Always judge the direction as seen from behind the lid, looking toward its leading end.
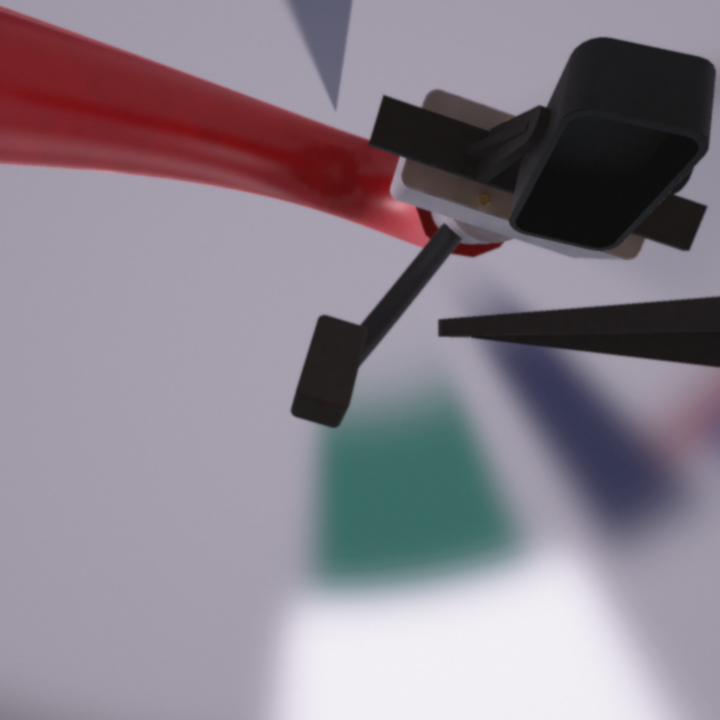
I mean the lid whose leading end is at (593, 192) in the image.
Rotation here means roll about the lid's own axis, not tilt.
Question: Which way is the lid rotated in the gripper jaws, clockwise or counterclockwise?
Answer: clockwise
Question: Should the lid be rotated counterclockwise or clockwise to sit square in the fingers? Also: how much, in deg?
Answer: 8 deg counterclockwise
